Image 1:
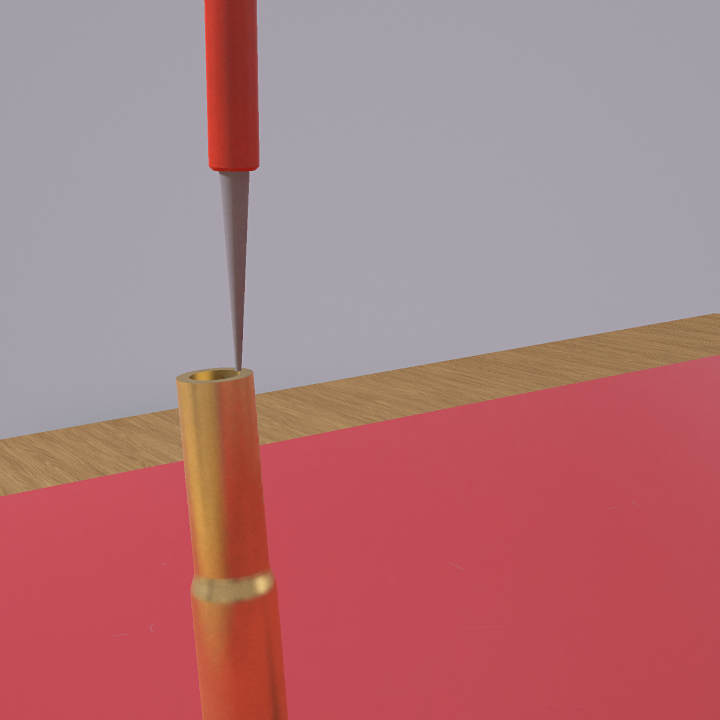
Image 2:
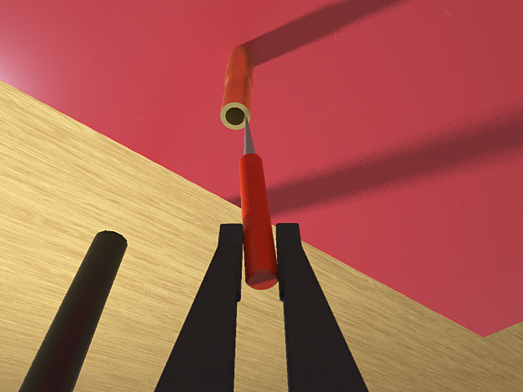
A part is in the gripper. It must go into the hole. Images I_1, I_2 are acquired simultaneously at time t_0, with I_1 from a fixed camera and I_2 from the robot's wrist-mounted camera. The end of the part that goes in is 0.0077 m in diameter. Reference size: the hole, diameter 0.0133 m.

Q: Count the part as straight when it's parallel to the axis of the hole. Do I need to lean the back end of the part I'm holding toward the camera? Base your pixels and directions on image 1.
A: No.
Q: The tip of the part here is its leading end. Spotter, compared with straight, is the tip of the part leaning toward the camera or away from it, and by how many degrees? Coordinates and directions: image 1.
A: Away from the camera, 2°
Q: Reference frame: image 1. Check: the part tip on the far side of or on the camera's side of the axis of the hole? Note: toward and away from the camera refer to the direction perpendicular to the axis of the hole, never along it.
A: Camera's side
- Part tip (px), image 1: x=238, y=370
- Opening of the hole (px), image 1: x=214, y=375
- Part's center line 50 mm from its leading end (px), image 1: x=234, y=175
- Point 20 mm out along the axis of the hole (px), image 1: x=207, y=299
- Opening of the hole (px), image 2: x=235, y=116
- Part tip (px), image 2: x=246, y=118
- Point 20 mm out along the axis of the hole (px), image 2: x=233, y=131
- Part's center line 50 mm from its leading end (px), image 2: x=250, y=160
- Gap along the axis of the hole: 1.4 mm
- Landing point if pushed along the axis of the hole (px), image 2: x=246, y=117
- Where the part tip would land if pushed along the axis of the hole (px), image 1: x=238, y=376
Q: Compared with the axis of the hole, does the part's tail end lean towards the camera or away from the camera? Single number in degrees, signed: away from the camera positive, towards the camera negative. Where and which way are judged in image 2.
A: -1
